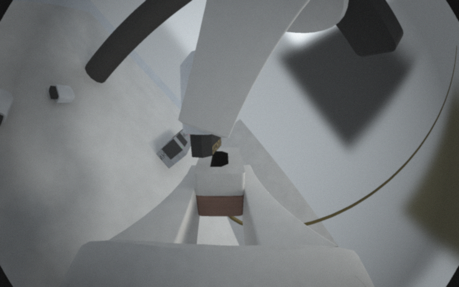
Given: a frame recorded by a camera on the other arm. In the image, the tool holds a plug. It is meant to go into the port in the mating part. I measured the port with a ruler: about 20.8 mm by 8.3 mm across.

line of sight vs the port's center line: 68 deg
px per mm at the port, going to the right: 2.0
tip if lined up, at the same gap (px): (219, 145)
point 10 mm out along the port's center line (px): (219, 138)
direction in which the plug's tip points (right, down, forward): [0.02, 0.96, 0.28]
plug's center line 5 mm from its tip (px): (208, 139)
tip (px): (209, 149)
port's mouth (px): (220, 158)
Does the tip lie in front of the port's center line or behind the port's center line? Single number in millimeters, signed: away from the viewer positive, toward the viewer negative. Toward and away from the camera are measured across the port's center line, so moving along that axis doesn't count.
-6.8
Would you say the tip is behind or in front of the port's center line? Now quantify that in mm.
in front, 6.8 mm
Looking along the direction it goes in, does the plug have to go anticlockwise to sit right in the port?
Yes
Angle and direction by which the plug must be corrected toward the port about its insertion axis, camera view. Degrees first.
13° counterclockwise
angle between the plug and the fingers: 22 deg
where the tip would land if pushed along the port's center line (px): (209, 163)
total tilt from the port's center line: 1 deg
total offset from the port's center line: 8.4 mm
